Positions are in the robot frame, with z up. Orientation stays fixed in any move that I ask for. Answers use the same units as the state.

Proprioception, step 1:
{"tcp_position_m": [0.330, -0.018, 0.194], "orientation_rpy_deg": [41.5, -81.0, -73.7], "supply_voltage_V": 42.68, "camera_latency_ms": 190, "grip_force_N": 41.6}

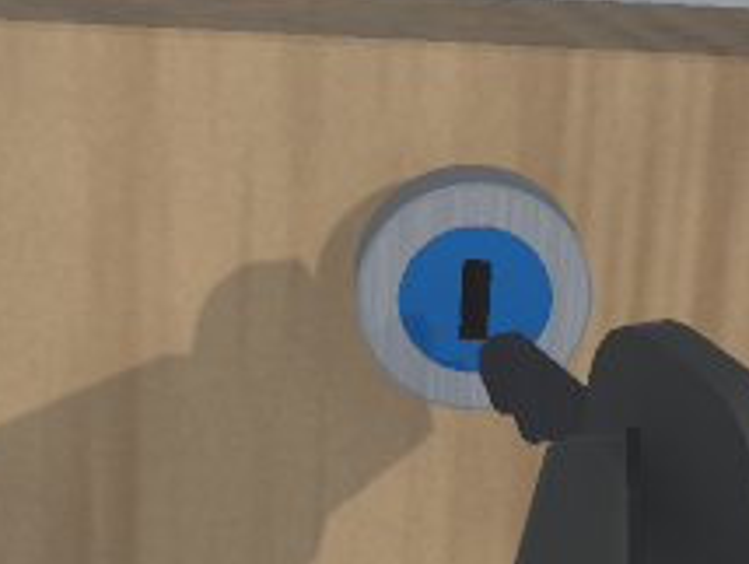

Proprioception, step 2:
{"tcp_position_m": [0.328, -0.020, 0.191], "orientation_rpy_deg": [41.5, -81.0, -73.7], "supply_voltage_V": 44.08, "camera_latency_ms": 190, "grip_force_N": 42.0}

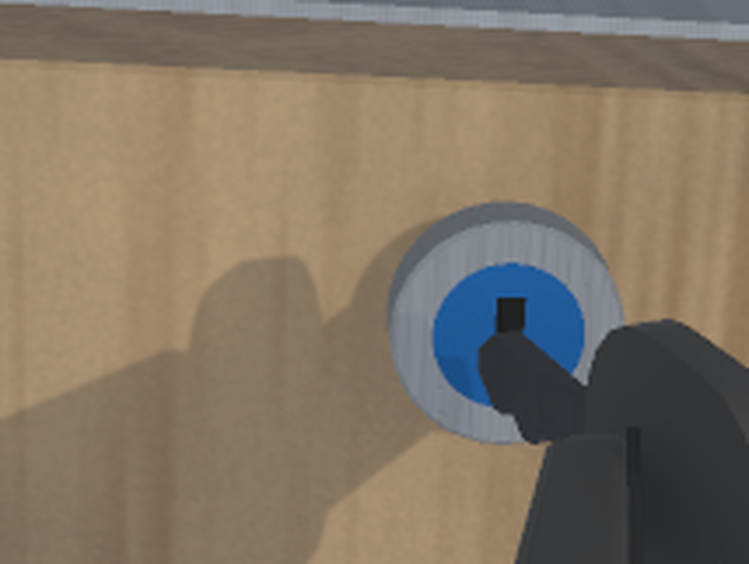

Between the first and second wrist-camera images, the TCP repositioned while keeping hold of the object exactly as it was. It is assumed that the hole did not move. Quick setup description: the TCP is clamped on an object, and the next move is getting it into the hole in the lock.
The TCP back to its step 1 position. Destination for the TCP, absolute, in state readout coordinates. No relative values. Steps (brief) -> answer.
Now at [0.328, -0.020, 0.191]
Move by [0.002, 0.002, 0.003]
x: 0.328 + 0.002 = 0.330
y: -0.020 + 0.002 = -0.018
z: 0.191 + 0.003 = 0.194
Answer: [0.330, -0.018, 0.194]
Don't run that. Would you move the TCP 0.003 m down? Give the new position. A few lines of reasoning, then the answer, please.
Now at [0.328, -0.020, 0.191]
Move by [0.000, 0.000, -0.003]
x: 0.328 + 0.000 = 0.328
y: -0.020 + 0.000 = -0.020
z: 0.191 - 0.003 = 0.188
Answer: [0.328, -0.020, 0.188]
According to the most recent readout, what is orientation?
[41.5, -81.0, -73.7]
